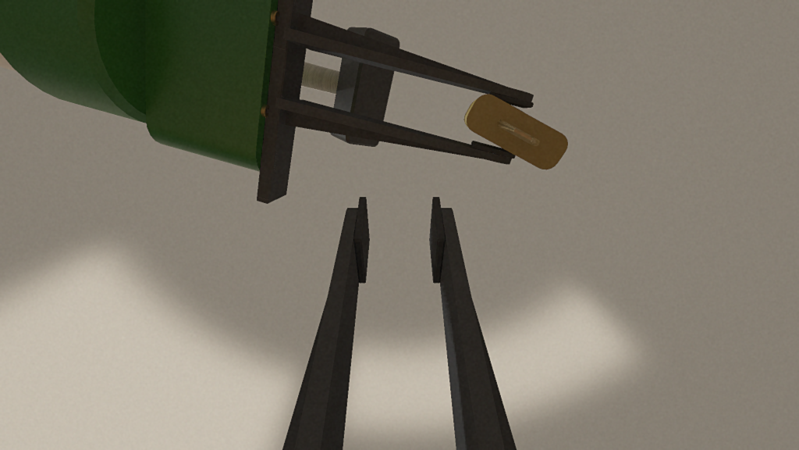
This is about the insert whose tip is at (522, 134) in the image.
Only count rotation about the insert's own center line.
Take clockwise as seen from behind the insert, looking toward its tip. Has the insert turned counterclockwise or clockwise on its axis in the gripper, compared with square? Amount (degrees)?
Counterclockwise, 14°

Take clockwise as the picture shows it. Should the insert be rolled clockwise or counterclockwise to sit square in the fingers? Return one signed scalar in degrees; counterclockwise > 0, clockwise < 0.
14
